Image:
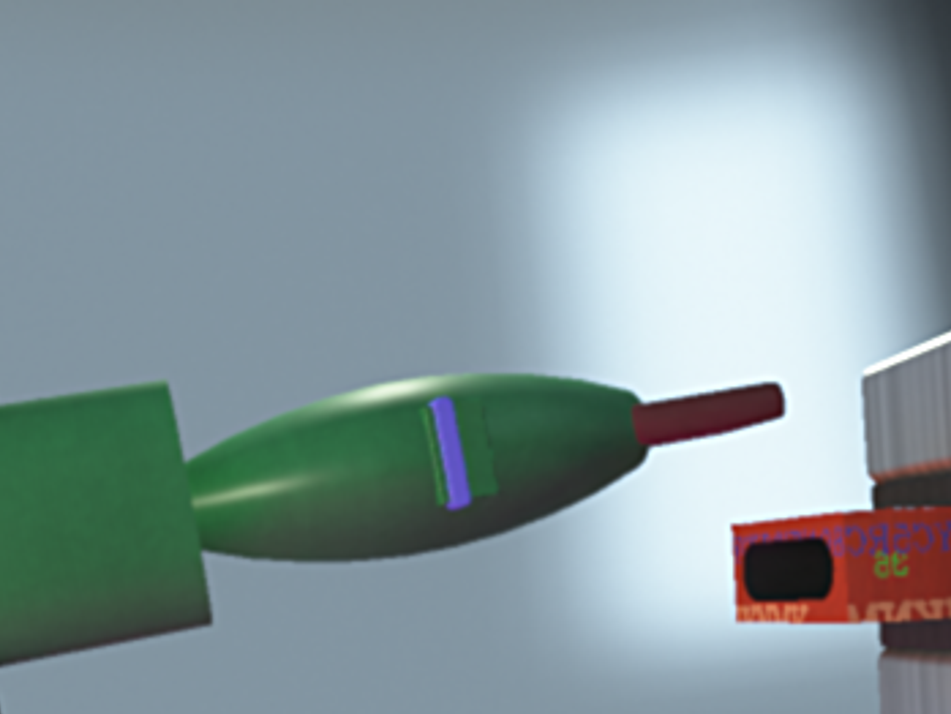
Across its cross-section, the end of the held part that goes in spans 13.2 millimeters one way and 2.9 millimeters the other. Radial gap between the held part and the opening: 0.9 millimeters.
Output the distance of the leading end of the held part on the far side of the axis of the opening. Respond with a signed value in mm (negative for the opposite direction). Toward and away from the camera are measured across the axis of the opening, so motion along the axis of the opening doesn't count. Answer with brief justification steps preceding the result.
Tip at x=753, y=407, opening at x=785, y=570
Gap along the axis ≈ 3.0 mm
Pushed straight in, it lands at x=789, y=407
Its miss has a component of 9.4 px nearer to the camera
Scale that way ≈ 6.19 px/mm
Offset = 9.4 / 6.19 = 1.5 mm
Answer: -1.5
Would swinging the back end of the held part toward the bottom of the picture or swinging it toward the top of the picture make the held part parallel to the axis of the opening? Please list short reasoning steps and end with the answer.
Tip at x=753, y=407
50 mm back along its center line: x=46, y=532
If it were straight, that would be at x=32, y=415
The difference has a component of 116.0 px toward the bottom of the picture
At about 15.7 px/mm, that's 116.0 / 15.7 = 7.4 mm
Its back end leans asin(7.4 / 50) = 9° that way, so its tip points toward the top of the picture
Answer: Up
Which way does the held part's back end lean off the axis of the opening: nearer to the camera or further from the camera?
Further
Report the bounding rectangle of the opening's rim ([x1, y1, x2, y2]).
[742, 536, 834, 602]
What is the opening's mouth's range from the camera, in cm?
12.3 cm
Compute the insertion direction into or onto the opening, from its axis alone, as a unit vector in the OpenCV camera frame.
[0.93, -0.03, 0.37]
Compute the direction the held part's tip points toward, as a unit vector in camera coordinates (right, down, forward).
[0.94, -0.18, 0.28]
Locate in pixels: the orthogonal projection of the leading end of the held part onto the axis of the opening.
x=749, y=572
